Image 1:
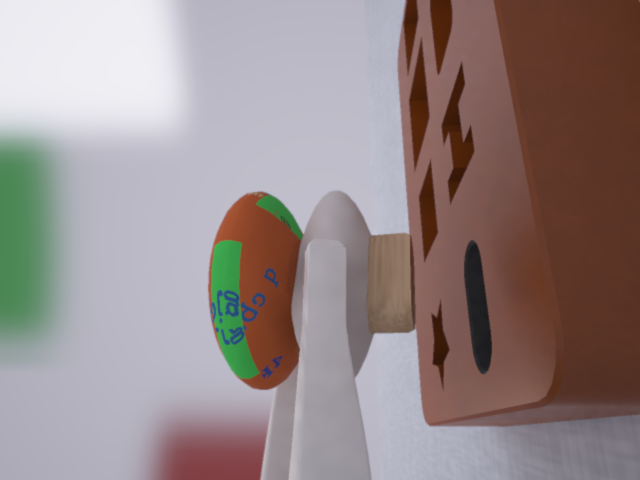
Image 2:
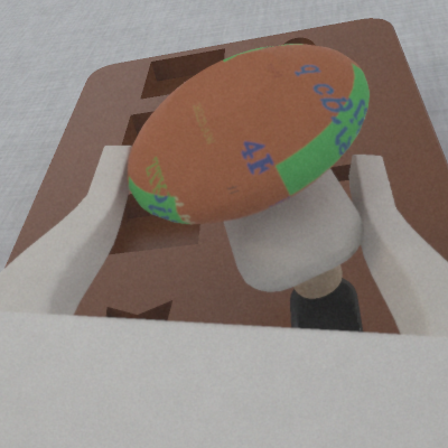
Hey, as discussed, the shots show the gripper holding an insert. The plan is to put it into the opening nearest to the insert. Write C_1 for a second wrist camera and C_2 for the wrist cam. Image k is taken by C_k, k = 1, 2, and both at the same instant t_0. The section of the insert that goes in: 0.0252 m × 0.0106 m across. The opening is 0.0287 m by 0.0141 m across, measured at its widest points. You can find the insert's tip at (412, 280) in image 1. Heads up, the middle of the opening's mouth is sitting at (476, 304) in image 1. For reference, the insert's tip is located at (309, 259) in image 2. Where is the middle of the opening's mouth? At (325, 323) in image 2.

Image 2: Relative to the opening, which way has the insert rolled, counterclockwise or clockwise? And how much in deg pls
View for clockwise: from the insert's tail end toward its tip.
counterclockwise, 14°
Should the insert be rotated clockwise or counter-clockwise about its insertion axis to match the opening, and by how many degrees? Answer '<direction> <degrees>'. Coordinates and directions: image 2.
clockwise 14
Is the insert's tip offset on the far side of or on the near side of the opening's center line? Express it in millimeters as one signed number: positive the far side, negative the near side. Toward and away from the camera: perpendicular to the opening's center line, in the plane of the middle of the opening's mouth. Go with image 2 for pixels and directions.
6.4
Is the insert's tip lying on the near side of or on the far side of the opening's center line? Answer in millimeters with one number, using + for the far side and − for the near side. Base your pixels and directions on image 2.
6.4
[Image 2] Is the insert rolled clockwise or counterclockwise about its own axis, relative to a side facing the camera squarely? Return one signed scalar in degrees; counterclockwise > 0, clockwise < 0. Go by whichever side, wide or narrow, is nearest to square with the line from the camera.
-1
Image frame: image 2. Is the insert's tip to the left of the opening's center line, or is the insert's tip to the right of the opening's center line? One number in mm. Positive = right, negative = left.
-1.2
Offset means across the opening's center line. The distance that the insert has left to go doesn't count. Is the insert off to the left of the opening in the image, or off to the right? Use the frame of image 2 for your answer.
It's off to the left.
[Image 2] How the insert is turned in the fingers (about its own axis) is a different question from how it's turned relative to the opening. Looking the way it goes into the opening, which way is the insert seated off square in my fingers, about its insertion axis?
Counterclockwise
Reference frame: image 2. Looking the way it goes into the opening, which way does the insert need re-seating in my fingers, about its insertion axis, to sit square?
Clockwise
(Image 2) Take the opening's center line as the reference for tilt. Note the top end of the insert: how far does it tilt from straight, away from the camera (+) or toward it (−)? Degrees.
2°
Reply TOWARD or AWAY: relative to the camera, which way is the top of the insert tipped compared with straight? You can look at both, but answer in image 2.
AWAY
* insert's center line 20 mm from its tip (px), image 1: (329, 284)
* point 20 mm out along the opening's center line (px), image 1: (386, 305)
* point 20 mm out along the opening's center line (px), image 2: (314, 257)
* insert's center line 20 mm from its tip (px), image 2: (274, 191)
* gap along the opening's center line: 13.4 mm
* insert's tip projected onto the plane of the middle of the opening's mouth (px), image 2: (316, 302)
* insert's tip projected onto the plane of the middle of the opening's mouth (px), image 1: (471, 279)
